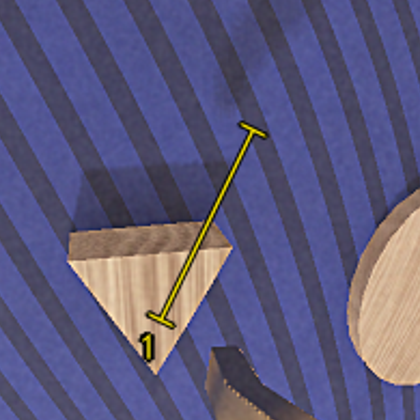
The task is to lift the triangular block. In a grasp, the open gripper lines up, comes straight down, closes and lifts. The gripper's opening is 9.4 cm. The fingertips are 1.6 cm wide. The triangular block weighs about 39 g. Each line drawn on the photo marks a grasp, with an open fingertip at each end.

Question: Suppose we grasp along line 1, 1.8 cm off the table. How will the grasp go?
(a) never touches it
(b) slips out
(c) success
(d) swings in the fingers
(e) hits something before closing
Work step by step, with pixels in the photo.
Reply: Open fingertips: (160, 320) and (253, 130)
Way in: a finger hits the triangular block at (150, 333).
Answer: e
